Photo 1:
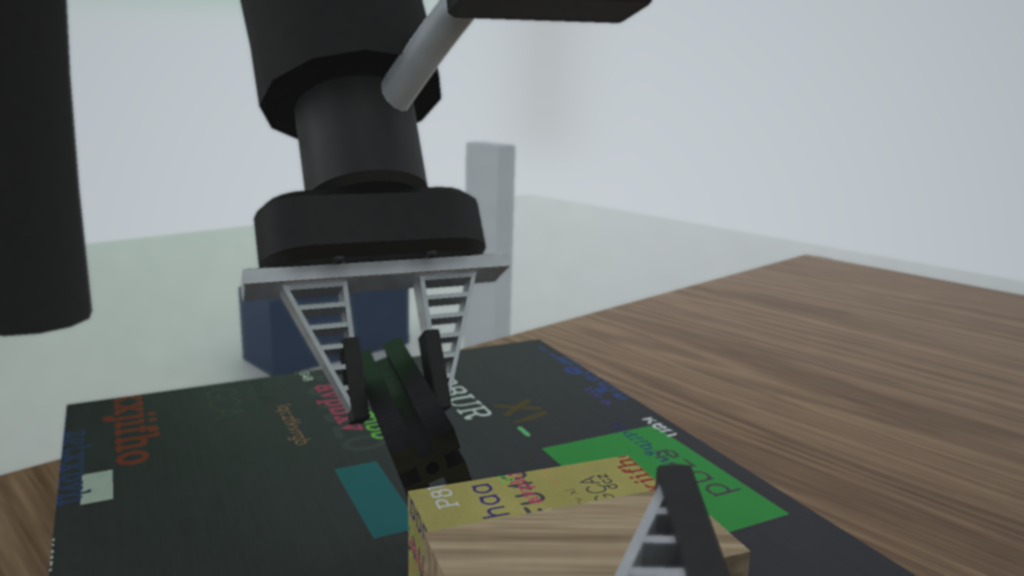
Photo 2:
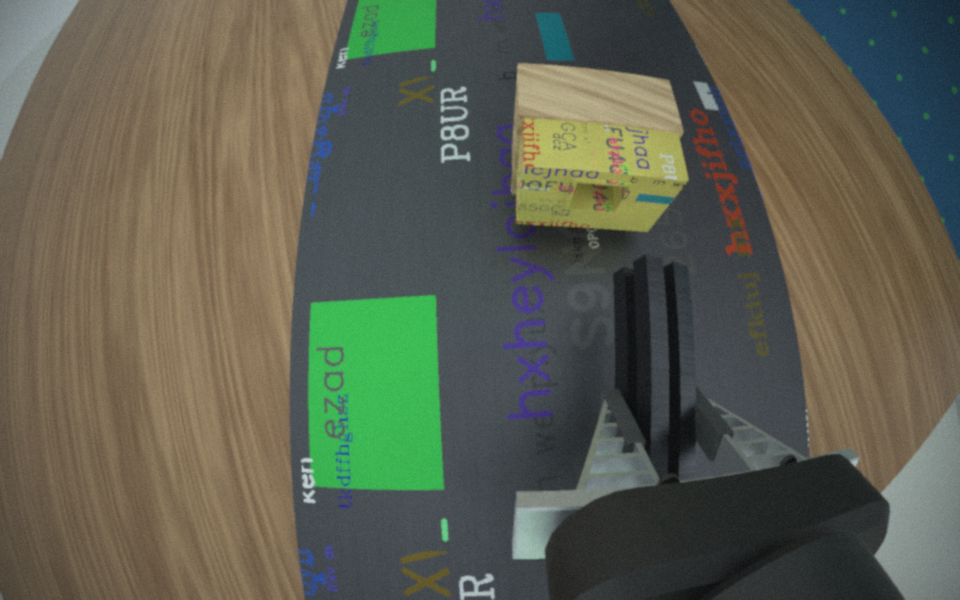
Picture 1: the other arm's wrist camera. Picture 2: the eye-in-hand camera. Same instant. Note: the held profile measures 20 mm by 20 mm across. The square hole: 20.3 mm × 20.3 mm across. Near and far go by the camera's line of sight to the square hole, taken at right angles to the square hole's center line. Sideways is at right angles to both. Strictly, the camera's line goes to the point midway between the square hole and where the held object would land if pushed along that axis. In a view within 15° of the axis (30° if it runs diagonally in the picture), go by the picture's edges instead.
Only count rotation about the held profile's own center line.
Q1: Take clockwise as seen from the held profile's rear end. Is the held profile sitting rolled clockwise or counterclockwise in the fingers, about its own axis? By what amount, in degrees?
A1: 18.3° clockwise
